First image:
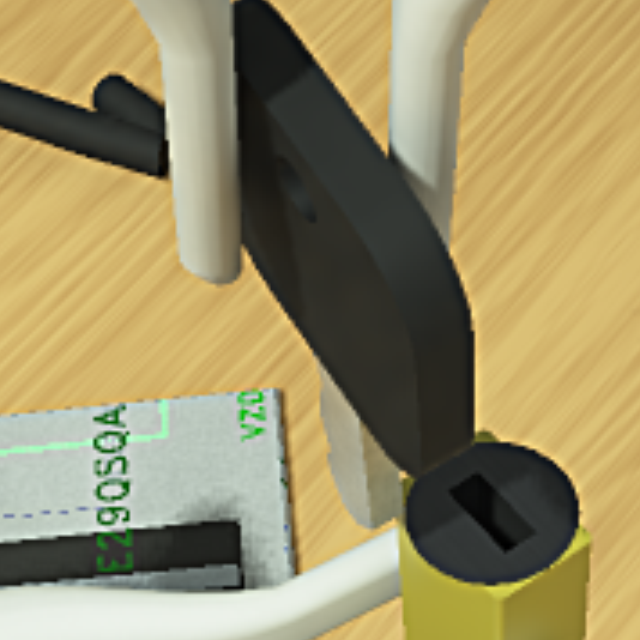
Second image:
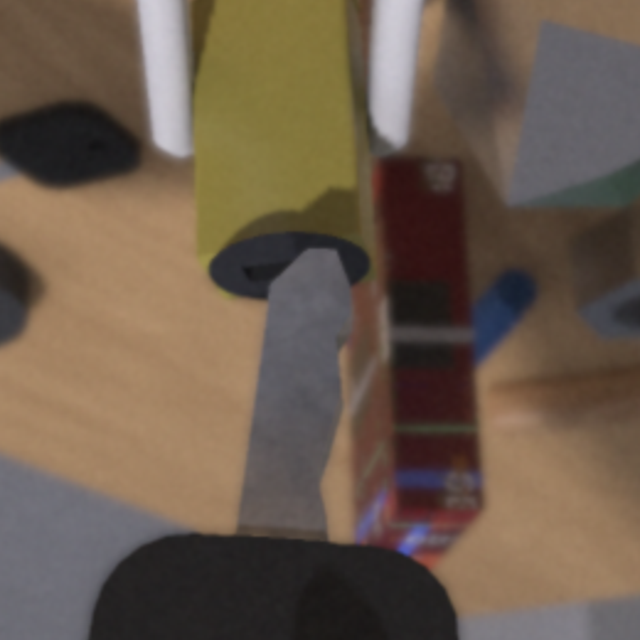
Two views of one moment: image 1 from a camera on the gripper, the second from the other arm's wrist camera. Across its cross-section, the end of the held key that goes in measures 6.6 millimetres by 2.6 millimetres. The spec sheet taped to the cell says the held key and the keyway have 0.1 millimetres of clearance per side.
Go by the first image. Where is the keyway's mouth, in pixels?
[491, 512]
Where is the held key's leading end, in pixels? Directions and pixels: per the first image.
[365, 504]
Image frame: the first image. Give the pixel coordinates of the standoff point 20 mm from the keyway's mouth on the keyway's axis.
[490, 330]
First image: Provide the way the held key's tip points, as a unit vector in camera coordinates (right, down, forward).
[0.07, 0.34, 0.94]
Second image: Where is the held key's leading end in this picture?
[323, 258]
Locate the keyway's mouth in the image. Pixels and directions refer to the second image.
[289, 268]
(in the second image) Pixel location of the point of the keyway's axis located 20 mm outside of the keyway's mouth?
[300, 517]
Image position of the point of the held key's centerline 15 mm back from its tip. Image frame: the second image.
[299, 452]
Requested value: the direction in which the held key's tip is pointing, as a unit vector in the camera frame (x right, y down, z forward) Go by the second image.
[0.12, -0.92, 0.38]
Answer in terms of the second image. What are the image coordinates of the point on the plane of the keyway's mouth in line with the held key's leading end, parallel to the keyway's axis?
[321, 215]
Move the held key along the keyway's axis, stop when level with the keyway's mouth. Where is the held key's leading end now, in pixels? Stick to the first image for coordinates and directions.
[367, 532]
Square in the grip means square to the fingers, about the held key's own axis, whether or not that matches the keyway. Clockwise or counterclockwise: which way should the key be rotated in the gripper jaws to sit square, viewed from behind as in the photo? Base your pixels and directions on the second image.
Clockwise
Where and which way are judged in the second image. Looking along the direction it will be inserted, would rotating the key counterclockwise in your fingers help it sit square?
No
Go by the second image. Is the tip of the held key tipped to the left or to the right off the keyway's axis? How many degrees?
9 deg right
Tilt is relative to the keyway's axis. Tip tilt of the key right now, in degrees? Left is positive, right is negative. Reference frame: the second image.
-9°
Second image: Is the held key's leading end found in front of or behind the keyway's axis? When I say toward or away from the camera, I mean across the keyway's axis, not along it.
In front
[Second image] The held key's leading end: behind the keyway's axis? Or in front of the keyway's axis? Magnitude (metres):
0.0086 m in front
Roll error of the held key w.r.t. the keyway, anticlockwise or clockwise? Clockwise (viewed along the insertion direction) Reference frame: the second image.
Clockwise
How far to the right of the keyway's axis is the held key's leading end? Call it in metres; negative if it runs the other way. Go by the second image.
0.0026
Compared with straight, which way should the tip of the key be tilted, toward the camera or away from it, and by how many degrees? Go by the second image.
Toward the camera, 4°
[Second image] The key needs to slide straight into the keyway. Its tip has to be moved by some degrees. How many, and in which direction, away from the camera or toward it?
4 degrees, toward the camera.
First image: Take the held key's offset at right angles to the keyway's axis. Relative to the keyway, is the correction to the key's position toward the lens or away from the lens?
Away from the lens
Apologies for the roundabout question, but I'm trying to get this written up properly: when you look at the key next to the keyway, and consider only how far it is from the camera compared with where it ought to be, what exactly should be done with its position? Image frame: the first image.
Move it farther from the camera
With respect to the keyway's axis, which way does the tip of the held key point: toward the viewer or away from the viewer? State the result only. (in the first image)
Away
